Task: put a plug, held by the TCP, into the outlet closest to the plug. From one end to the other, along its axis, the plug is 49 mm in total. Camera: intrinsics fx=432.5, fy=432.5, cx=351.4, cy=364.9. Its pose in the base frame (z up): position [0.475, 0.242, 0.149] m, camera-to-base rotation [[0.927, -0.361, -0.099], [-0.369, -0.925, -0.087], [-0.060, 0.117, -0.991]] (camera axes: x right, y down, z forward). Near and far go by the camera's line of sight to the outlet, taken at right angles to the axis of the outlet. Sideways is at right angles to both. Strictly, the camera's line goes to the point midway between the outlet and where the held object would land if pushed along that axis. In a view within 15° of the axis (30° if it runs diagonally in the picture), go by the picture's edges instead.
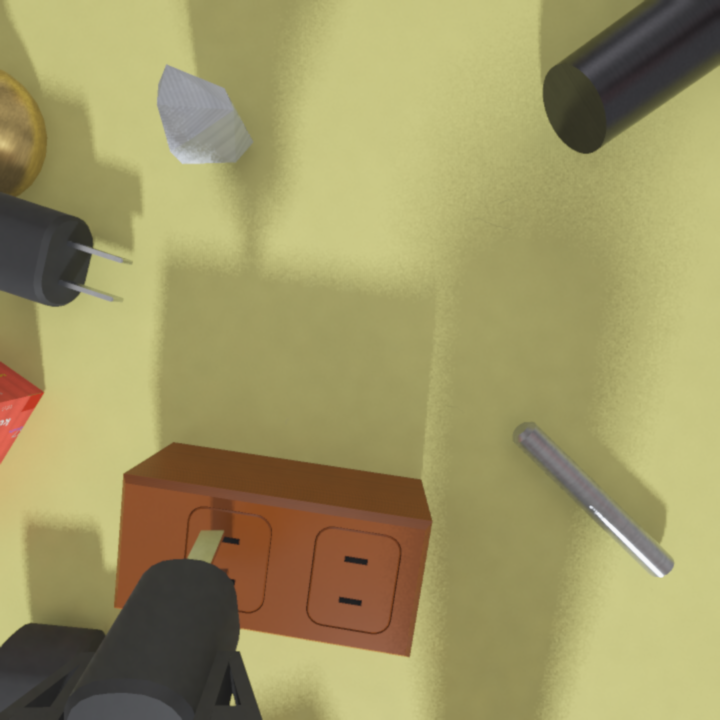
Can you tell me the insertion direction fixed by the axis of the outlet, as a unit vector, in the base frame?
[0.00, 0.00, -1.00]

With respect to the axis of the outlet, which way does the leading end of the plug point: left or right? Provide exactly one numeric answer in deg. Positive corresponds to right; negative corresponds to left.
-9

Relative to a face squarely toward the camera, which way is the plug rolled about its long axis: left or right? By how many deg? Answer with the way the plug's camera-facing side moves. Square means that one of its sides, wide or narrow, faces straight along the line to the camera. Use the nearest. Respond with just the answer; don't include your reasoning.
Left, 24°

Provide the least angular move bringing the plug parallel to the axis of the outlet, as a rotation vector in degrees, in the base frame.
[-11, 0, 0]

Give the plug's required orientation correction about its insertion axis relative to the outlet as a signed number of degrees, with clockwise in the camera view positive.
8°

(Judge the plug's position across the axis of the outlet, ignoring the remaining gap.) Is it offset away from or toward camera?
Toward

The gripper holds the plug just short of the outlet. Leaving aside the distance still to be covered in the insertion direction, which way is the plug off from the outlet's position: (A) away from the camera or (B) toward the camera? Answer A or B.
B

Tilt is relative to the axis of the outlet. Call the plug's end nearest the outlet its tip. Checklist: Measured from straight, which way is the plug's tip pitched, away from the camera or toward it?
The tip is pitched 7° toward the camera.

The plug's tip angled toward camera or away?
toward

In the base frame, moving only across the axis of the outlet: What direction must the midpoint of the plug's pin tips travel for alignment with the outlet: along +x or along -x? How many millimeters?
-x, 1 mm

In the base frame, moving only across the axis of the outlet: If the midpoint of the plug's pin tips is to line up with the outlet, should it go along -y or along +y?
-y

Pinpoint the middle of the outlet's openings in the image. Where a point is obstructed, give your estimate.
(226, 560)

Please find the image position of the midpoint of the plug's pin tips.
(215, 551)

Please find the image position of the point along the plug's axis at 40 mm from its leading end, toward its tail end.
(153, 700)

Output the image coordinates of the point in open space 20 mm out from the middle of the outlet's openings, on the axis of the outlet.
(197, 606)

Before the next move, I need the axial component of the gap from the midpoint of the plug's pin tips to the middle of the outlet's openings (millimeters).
5 mm

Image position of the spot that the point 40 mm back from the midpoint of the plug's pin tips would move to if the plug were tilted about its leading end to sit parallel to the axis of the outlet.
(135, 667)

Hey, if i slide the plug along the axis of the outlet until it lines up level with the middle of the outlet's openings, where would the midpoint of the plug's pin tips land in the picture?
(221, 541)

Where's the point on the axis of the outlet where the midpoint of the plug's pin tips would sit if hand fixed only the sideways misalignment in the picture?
(219, 570)
